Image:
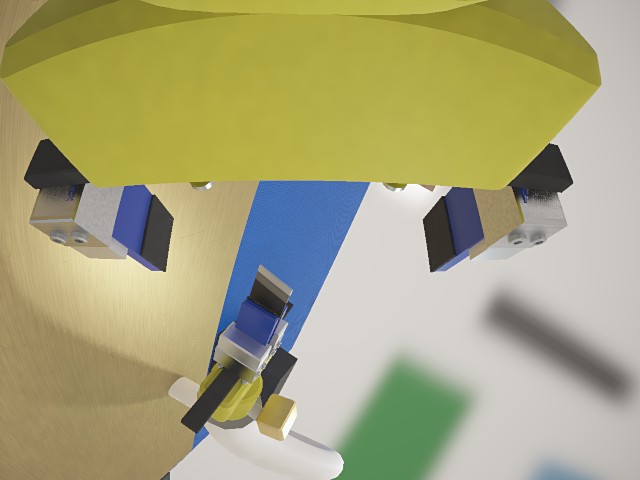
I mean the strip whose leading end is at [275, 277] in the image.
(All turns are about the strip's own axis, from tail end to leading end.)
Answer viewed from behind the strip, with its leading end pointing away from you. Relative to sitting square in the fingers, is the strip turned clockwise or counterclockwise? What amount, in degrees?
counterclockwise, 11°
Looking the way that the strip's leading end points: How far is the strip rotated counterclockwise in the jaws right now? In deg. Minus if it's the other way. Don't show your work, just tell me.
11
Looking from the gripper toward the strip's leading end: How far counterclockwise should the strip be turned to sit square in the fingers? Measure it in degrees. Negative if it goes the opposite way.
-11
